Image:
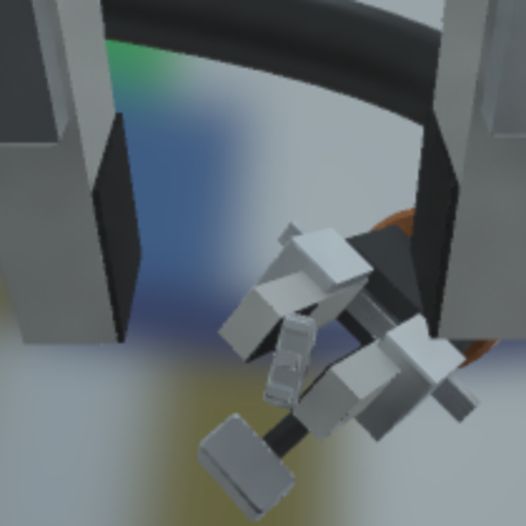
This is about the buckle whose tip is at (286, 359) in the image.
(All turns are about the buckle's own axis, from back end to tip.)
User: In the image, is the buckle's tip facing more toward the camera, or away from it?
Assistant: Toward
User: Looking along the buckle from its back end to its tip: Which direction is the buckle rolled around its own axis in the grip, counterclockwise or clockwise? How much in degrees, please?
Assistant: 32° clockwise
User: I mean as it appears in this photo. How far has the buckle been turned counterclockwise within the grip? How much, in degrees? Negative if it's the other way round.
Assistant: 32
